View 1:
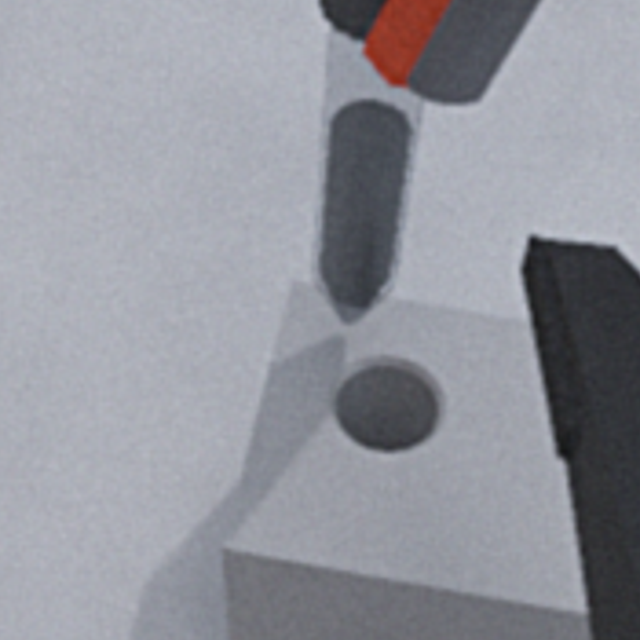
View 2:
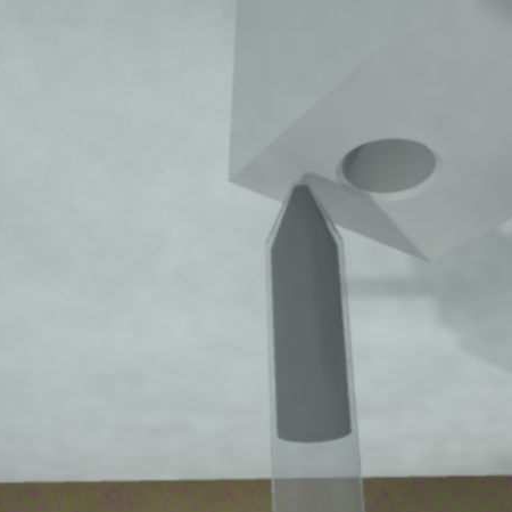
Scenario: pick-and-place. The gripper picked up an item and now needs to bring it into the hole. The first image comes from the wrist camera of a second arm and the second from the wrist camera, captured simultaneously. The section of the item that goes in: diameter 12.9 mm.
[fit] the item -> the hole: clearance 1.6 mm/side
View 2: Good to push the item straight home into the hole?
Not yet. Swing the item's tail end 2.8 deg left, pivoting on its tip. Move the item 15.1 mm right and 2.0 mm away from the camera. Then push it straight in.
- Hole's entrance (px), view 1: (387, 404)
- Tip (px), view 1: (349, 316)
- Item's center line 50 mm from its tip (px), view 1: (375, 92)
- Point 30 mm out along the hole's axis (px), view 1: (401, 280)
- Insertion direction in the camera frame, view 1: [-0.02, 0.52, 0.85]
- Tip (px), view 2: (300, 185)
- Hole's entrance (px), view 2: (388, 172)
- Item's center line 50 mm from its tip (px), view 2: (316, 480)
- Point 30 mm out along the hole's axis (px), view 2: (396, 332)
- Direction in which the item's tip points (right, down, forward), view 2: [-0.05, -0.93, 0.37]
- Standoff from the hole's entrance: 3.4 mm
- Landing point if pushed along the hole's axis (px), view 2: (300, 168)
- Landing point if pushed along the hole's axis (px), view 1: (348, 329)

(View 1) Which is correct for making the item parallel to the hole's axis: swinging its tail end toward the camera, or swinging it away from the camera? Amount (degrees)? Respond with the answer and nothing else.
Away, 2.4 deg

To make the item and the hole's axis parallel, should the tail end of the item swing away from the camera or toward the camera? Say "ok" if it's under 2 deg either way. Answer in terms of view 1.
Away
